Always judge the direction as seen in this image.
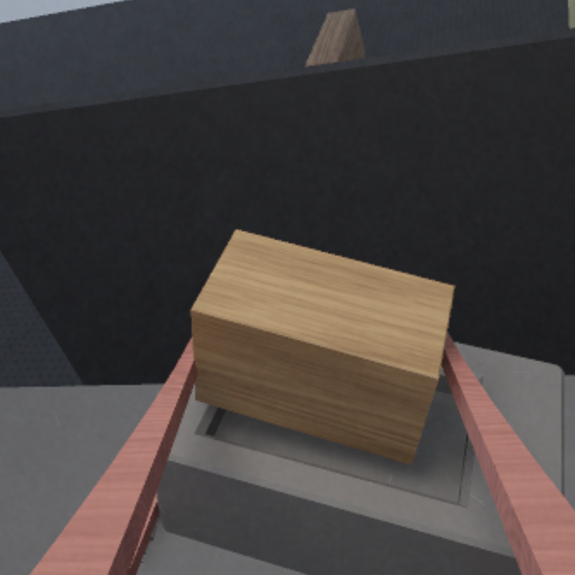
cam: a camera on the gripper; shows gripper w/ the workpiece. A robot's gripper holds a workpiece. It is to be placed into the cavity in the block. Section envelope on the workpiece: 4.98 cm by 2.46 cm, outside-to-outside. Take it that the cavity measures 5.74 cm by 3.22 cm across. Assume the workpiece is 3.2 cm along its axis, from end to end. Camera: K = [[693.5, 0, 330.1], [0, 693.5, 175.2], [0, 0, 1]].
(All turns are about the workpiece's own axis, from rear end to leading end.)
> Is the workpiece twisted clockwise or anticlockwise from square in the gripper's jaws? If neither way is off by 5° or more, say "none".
clockwise
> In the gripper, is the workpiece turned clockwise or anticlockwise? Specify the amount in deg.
16° clockwise
